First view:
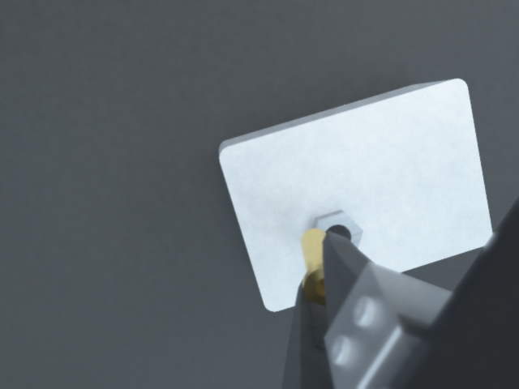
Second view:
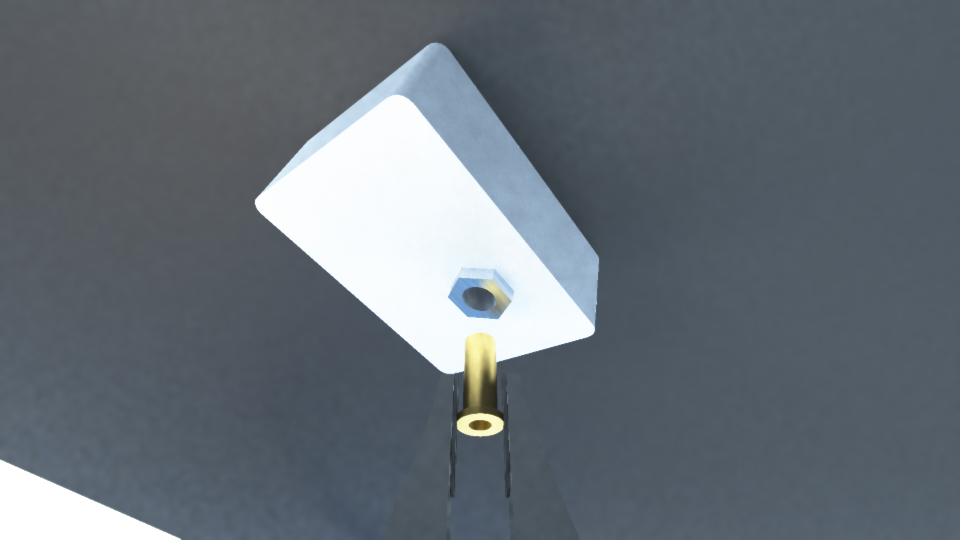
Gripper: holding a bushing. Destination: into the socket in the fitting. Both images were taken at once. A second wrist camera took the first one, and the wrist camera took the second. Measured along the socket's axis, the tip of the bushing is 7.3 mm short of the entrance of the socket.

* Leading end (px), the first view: (314,240)
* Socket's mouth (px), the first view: (337,238)
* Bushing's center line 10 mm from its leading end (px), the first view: (318,257)
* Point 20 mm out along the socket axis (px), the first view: (356,259)
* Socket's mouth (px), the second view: (479,299)
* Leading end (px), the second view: (480,342)
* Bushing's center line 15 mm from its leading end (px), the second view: (480,389)
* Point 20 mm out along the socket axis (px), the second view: (462,357)
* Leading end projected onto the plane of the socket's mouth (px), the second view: (485,322)
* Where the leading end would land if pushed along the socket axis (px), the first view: (309,234)
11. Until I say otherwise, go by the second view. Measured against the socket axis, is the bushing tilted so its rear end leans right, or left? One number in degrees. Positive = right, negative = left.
12
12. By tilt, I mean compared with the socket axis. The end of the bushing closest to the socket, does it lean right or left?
It leans left.
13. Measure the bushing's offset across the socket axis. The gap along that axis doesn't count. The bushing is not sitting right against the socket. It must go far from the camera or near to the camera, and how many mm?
Near to the camera, by 9 mm.
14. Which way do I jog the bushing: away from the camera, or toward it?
toward
